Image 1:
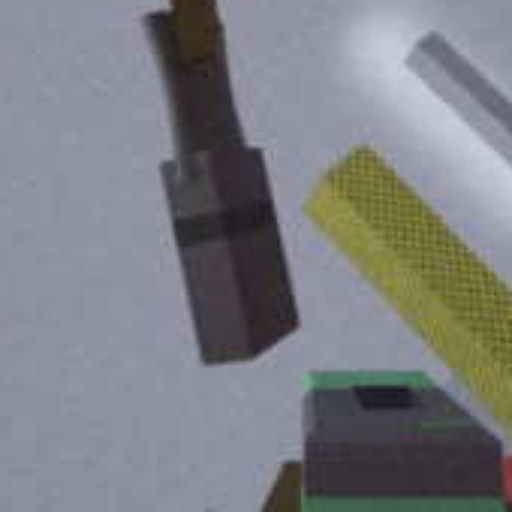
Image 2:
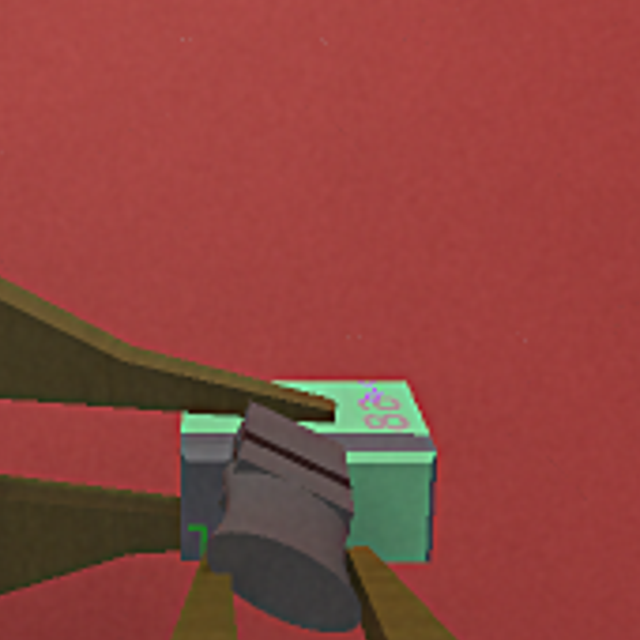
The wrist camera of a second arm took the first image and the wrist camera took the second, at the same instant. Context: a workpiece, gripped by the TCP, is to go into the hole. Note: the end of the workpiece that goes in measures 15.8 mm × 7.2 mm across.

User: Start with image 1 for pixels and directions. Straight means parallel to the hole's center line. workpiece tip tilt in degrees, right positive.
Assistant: 13
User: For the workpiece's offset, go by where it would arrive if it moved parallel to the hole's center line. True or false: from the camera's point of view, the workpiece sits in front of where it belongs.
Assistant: True
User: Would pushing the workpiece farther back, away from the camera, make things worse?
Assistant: No
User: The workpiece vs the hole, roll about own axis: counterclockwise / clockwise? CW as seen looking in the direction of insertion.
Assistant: clockwise
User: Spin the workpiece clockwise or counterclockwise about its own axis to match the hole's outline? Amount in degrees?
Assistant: counterclockwise, 23 degrees
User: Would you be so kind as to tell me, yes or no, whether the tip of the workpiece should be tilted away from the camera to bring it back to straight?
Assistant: No
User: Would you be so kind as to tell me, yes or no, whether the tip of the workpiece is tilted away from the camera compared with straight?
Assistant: Yes
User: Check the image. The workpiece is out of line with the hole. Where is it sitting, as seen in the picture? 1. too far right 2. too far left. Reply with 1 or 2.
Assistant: 2
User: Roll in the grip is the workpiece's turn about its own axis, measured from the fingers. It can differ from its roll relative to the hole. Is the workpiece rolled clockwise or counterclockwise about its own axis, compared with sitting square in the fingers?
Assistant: clockwise
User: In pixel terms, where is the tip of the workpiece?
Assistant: (255, 345)
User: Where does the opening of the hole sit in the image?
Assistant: (387, 396)
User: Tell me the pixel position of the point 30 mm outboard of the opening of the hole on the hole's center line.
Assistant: (383, 176)
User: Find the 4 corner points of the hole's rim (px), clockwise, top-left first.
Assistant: (352, 385), (408, 385), (430, 410), (362, 410)
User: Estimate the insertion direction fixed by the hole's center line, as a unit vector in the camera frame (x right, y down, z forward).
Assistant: [0.00, 0.99, -0.16]
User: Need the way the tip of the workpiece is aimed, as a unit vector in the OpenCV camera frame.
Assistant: [0.22, 0.97, -0.06]
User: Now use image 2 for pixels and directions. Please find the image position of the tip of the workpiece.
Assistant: (288, 442)
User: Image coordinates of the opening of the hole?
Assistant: (292, 515)
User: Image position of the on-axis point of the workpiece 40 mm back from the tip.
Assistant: (283, 559)
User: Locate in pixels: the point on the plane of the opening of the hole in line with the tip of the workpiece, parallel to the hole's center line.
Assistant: (284, 419)
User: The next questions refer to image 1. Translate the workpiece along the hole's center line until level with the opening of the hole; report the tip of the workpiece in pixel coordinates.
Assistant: (254, 399)
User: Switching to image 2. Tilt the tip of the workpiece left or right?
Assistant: Left
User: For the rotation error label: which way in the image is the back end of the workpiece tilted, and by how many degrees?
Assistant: Left, 4°
